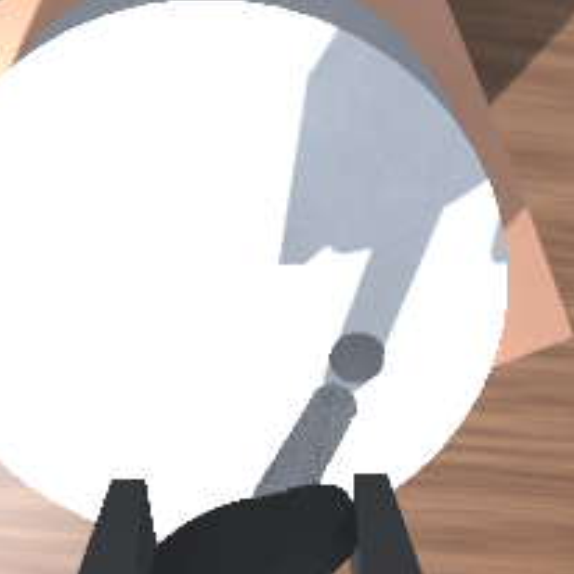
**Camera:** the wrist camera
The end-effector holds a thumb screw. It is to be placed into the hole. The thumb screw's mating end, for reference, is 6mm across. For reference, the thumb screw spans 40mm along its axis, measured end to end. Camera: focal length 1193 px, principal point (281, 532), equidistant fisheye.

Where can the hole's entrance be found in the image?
(357, 358)
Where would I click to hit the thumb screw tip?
(335, 403)
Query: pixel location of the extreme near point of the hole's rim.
(354, 332)
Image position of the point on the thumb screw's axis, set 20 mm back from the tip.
(287, 487)
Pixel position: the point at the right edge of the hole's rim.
(385, 355)
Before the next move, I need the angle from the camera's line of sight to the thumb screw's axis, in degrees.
31.8°
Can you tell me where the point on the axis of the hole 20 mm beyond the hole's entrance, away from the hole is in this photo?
(368, 439)
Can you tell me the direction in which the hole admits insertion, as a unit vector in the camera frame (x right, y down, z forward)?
[0.00, -0.57, 0.82]
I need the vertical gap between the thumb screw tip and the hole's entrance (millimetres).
2.8 mm
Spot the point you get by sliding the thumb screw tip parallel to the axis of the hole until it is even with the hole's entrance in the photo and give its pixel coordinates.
(334, 393)
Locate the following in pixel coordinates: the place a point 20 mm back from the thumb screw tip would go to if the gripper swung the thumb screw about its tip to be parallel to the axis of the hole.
(342, 491)
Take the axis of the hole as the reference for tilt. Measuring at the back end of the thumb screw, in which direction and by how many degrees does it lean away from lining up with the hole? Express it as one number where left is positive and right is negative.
+17.4°
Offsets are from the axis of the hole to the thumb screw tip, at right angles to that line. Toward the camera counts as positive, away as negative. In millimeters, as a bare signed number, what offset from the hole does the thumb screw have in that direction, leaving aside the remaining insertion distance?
-4.5
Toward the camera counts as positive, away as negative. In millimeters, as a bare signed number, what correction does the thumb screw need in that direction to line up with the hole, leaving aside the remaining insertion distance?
4.5
